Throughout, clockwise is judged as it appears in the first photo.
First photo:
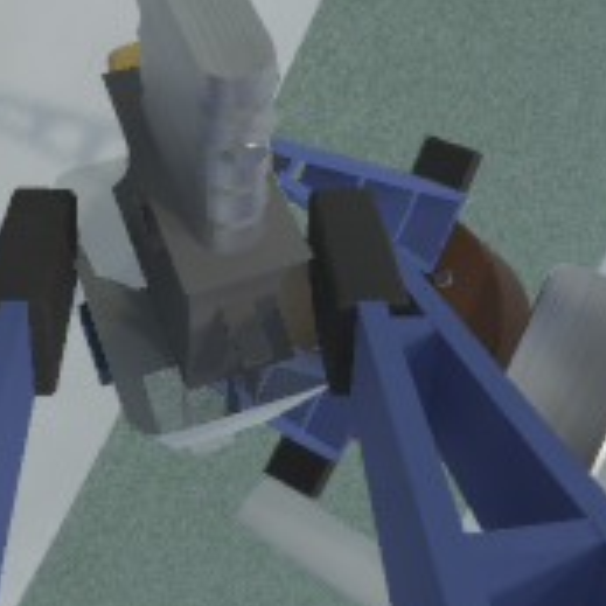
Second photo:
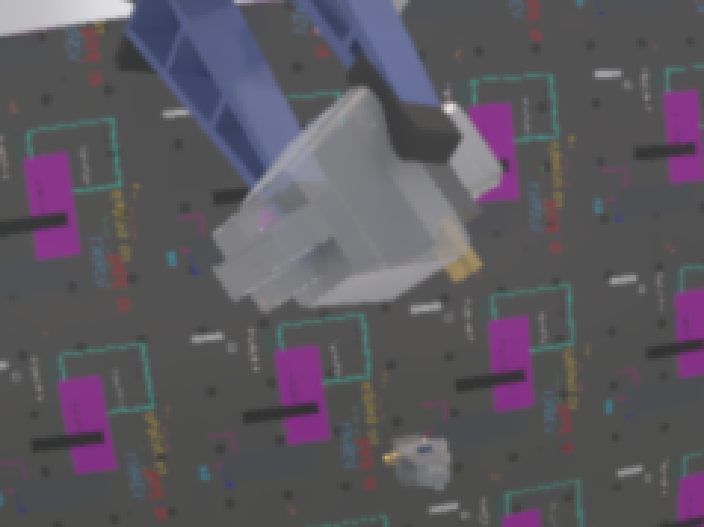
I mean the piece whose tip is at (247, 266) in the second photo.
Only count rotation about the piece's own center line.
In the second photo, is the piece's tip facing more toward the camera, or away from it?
Toward
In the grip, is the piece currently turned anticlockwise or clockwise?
Anticlockwise
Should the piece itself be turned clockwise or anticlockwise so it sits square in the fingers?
Clockwise
